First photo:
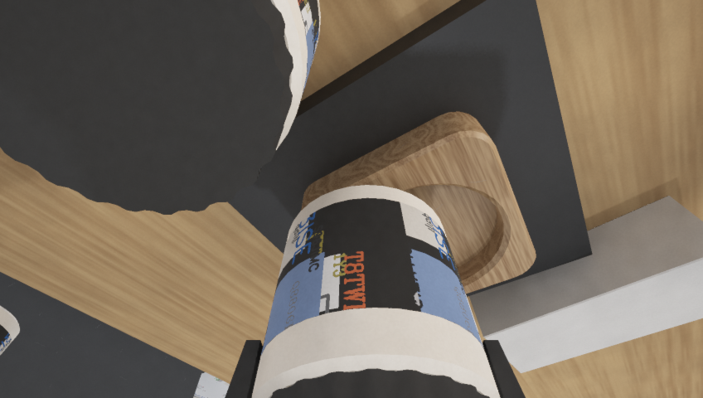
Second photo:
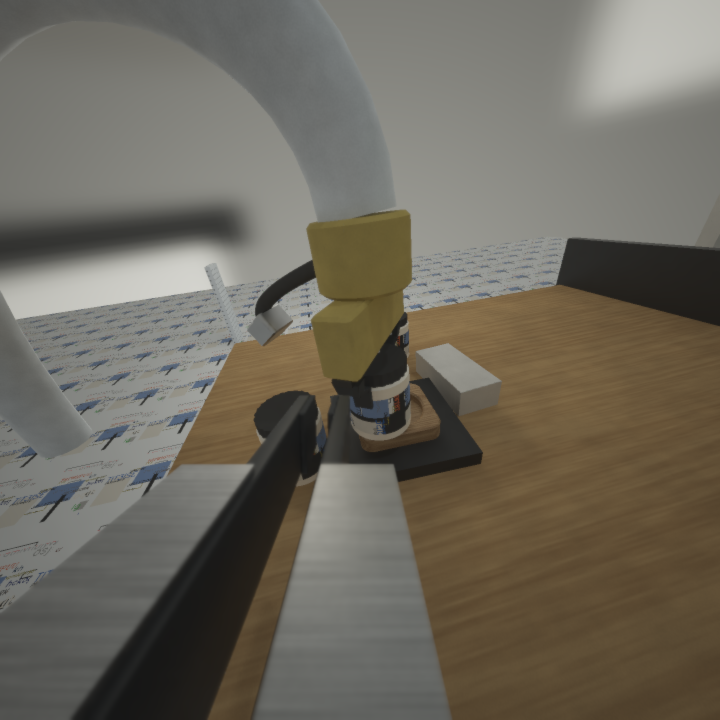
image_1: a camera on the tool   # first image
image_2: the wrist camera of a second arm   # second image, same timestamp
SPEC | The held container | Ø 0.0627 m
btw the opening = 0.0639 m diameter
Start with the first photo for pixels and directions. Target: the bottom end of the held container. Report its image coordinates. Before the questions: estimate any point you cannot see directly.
[365, 245]
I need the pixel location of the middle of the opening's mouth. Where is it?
[428, 248]
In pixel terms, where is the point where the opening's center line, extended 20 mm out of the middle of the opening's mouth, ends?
[439, 286]
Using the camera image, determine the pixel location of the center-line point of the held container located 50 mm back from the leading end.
[371, 372]
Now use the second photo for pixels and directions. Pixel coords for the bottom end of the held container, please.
[380, 419]
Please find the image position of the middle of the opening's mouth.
[394, 406]
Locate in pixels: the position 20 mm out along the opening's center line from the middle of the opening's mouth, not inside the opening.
[393, 392]
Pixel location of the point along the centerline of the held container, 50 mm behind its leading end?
[376, 380]
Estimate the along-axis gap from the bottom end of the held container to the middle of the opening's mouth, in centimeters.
0.5 cm
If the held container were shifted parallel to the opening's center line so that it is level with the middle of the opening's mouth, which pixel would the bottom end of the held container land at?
[381, 422]
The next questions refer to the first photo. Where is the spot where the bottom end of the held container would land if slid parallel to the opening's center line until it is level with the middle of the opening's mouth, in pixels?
[365, 237]
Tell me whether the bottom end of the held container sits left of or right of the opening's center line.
left
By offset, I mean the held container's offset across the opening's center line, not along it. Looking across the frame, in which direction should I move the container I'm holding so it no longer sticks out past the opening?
To the right.
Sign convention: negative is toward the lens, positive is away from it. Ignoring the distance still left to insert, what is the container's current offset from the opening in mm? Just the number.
-12
